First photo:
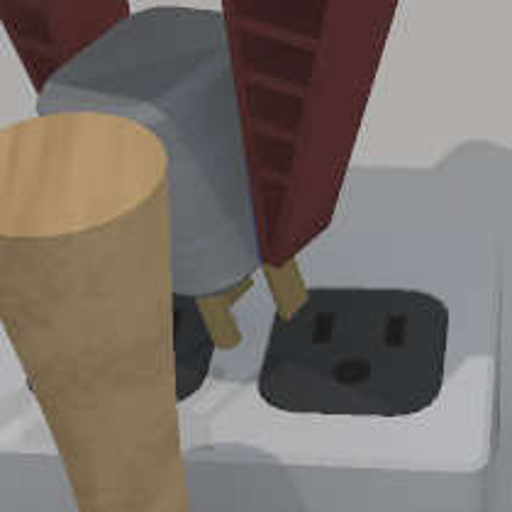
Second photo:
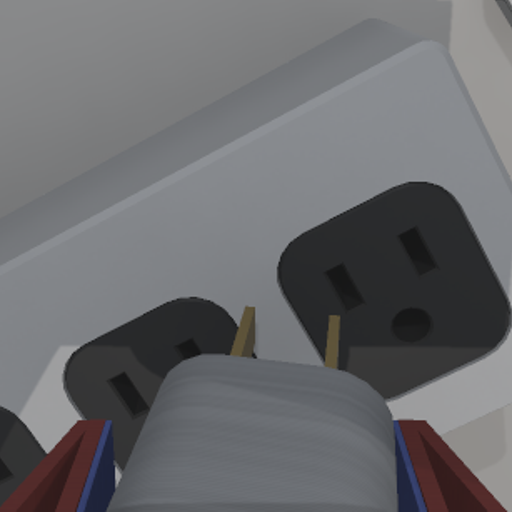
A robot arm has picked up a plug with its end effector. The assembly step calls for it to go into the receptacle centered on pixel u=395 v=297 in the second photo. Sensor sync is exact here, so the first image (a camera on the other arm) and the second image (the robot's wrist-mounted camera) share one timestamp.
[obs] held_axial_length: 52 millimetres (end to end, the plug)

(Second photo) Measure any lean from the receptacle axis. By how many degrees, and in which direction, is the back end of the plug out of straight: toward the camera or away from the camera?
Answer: 3°, away from the camera
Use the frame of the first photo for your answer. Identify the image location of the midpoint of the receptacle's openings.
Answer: (355, 347)
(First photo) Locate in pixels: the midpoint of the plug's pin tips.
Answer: (250, 321)
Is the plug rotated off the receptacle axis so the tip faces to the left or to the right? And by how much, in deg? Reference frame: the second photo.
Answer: right, 11°
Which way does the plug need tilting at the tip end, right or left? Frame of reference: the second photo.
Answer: Left
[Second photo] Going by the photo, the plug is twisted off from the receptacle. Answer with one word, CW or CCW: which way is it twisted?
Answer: CW
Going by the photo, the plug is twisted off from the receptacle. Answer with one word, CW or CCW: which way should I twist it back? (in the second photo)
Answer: CCW
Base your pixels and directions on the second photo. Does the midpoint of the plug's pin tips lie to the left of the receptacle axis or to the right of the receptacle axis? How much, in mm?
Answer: left, 18 mm
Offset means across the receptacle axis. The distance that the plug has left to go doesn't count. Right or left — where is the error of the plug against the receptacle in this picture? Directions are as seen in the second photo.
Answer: Left
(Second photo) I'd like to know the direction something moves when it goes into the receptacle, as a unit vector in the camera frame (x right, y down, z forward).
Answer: [0.00, -0.22, 0.98]
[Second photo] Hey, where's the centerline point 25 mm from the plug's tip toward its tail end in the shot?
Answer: (266, 500)
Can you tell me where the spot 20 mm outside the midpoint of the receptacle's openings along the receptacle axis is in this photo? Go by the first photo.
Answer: (348, 253)
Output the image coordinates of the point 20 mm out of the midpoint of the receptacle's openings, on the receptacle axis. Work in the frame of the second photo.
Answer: (430, 378)
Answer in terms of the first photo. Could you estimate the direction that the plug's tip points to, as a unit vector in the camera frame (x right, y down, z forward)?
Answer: [0.24, 0.73, 0.64]
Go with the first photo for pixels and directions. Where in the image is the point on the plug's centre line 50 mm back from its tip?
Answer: (147, 65)
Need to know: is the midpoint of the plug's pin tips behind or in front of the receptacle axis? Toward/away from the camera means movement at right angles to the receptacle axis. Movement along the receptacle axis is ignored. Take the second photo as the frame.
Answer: behind
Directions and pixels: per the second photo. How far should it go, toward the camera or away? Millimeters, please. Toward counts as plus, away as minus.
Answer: +3 mm
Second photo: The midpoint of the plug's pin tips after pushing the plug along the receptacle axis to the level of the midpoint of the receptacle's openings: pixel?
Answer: (290, 340)
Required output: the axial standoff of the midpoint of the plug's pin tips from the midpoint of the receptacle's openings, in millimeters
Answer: 4 mm
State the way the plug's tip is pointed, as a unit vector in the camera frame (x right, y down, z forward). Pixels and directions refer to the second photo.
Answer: [0.18, -0.31, 0.93]
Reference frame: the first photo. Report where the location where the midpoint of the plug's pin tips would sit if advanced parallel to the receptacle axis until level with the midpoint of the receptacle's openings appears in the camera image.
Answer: (252, 338)
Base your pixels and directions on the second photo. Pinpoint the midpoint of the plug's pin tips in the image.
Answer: (291, 354)
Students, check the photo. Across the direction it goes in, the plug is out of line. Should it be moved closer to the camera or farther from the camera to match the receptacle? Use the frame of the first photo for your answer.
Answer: Closer
